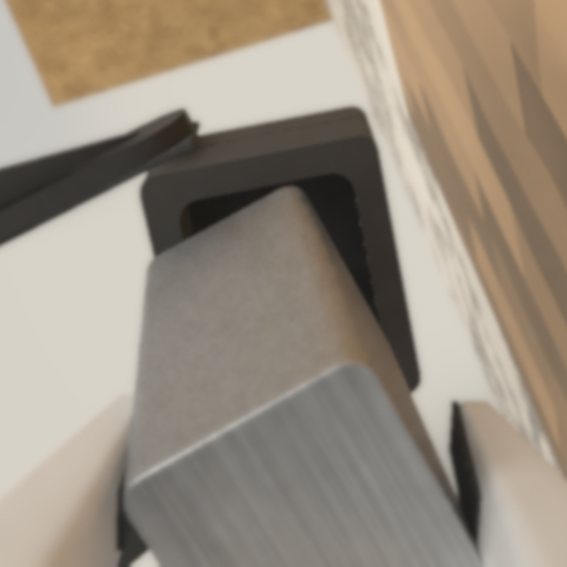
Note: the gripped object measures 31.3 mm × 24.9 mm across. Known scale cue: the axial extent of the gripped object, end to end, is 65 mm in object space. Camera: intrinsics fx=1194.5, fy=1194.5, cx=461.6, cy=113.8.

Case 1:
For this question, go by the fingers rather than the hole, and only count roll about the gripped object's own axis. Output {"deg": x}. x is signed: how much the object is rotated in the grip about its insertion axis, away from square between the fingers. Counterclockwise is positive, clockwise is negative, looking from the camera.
{"deg": 30}

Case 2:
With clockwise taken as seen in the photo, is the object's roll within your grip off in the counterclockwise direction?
Yes

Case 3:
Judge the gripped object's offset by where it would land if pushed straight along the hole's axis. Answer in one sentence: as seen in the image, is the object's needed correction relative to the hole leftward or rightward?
Its needed correction is rightward.

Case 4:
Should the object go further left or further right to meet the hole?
right

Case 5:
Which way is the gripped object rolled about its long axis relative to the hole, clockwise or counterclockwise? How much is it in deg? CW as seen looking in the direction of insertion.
Counterclockwise, 17°

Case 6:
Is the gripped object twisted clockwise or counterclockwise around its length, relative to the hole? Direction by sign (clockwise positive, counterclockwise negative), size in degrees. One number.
-17

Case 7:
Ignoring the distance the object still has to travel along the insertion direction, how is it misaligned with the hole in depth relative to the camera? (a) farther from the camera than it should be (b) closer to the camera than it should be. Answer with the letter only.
a

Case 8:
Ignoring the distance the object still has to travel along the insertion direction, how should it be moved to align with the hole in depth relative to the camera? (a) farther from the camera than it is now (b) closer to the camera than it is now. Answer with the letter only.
b

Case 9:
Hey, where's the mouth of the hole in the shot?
[284, 289]

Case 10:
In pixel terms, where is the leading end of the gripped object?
[271, 312]

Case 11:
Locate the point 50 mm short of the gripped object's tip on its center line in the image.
[305, 477]

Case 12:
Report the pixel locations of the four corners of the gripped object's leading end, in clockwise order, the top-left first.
[138, 265], [297, 179], [396, 357], [247, 442]

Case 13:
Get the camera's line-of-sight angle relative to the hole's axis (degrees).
19°

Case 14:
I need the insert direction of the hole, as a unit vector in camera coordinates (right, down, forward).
[-0.14, -0.19, 0.97]

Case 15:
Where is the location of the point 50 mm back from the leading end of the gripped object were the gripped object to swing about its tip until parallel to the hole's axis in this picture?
[266, 481]

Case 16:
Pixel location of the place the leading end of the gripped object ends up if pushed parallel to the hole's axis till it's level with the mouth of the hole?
[272, 295]
